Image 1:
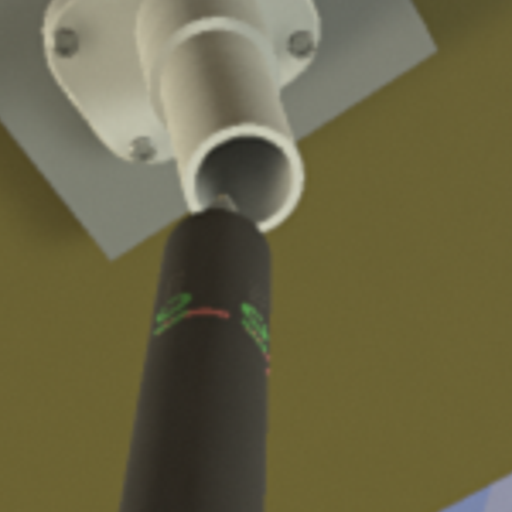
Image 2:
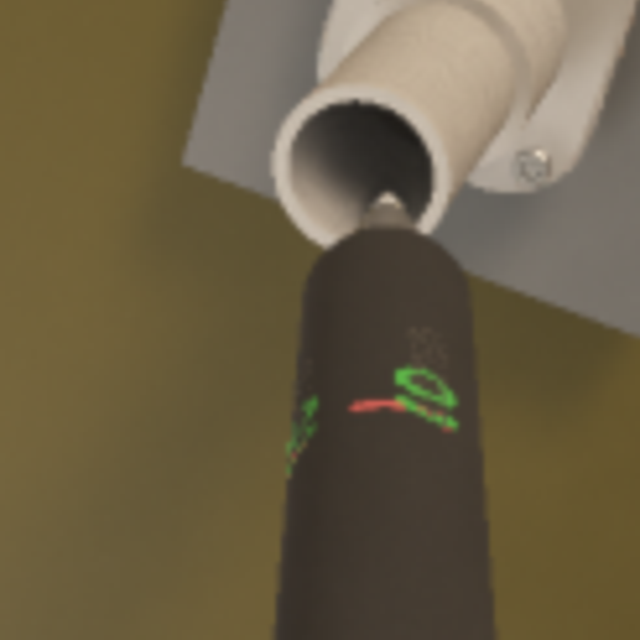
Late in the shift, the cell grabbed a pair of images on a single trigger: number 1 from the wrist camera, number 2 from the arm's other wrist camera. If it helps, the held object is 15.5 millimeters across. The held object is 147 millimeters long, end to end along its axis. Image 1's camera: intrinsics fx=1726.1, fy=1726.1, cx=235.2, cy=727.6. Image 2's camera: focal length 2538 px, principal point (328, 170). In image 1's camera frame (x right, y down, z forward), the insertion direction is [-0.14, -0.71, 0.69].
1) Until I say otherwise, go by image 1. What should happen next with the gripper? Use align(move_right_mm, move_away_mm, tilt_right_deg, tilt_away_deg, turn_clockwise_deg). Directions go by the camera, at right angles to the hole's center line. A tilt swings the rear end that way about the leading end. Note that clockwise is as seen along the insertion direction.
align(3.8, 4.1, 7, 13, 0)
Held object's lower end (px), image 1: (223, 199)
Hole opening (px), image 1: (243, 182)
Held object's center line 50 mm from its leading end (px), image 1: (210, 326)
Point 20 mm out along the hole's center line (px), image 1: (262, 247)
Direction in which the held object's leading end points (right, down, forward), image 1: [0.03, -0.58, 0.81]
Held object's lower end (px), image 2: (387, 200)
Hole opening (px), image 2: (360, 172)
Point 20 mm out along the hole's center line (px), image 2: (308, 236)
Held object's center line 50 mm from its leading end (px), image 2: (386, 415)
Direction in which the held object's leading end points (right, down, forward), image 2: [0.02, -0.34, 0.94]
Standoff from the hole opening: 10 mm
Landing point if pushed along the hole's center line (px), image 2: (411, 169)
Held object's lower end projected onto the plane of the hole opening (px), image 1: (214, 166)
